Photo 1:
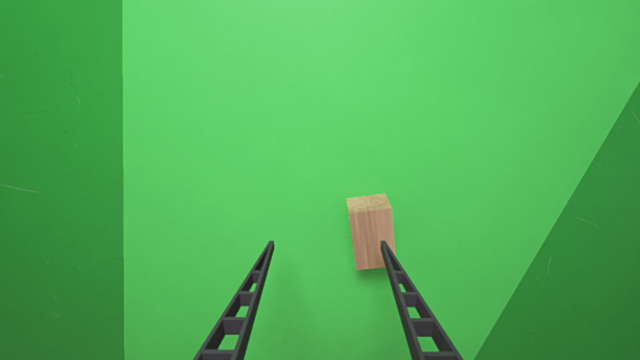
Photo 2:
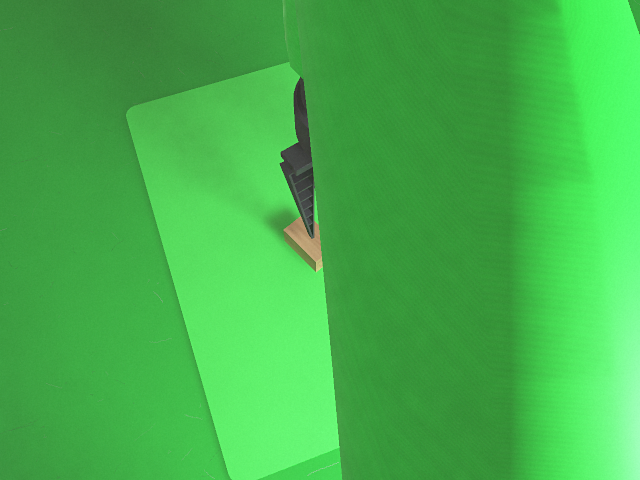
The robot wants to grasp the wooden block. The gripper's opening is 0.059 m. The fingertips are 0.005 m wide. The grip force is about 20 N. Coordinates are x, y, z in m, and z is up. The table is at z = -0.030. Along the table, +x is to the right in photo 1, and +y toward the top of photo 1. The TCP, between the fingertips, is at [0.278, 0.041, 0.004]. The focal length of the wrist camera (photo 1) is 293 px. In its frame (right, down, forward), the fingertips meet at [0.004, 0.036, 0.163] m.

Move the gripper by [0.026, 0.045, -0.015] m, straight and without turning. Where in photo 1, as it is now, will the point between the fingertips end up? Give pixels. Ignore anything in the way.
[374, 159]

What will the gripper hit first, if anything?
Nothing

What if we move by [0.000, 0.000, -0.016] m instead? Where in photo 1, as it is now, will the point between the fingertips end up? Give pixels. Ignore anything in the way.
[327, 229]

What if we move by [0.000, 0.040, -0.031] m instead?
[327, 158]

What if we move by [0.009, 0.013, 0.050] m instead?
[351, 289]
